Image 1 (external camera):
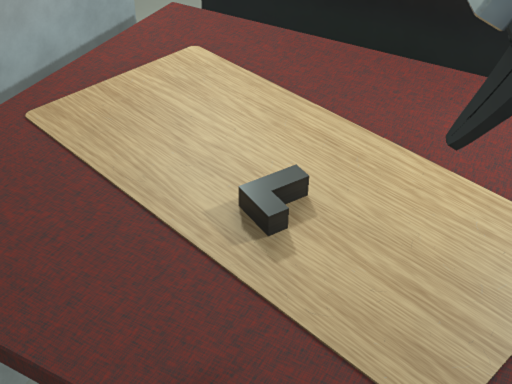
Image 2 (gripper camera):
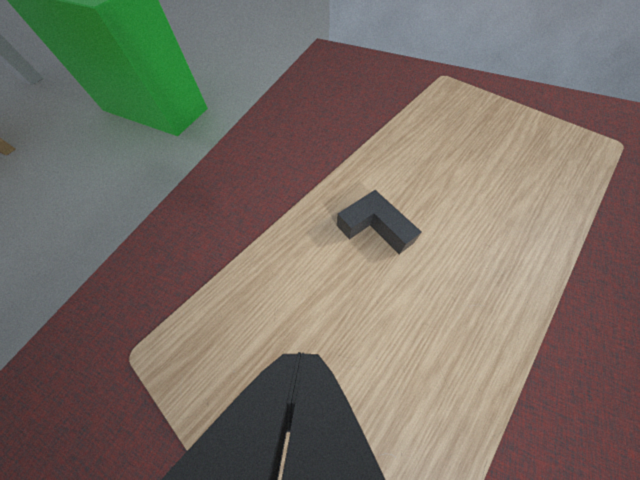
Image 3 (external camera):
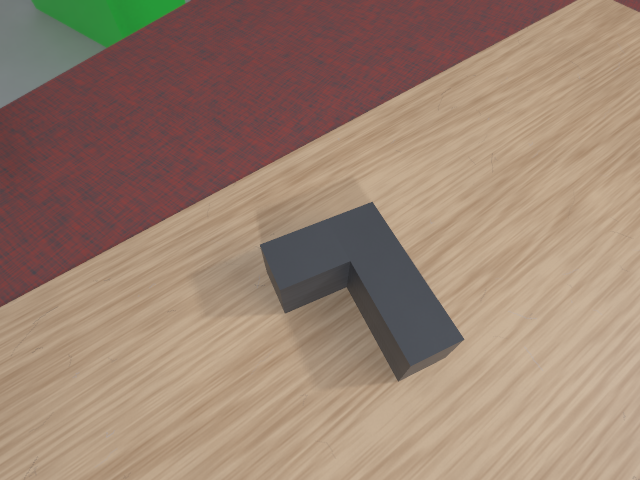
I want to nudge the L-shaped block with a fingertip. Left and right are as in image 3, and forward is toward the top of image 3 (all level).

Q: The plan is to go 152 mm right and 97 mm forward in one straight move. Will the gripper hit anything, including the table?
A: No
